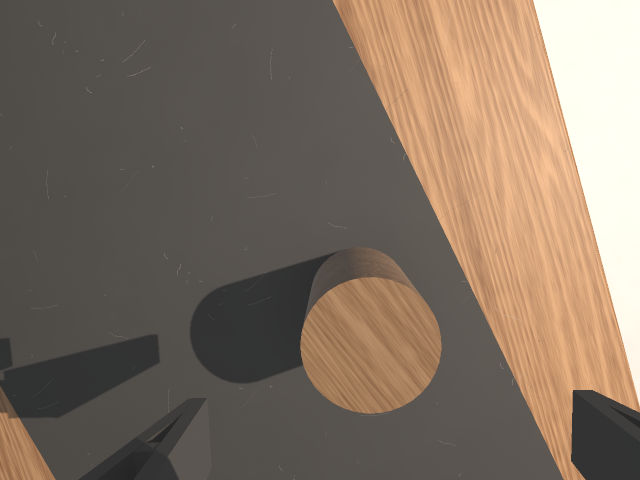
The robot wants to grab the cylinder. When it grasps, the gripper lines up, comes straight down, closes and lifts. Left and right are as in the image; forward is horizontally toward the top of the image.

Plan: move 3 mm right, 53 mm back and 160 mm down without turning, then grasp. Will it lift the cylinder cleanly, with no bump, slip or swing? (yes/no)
no
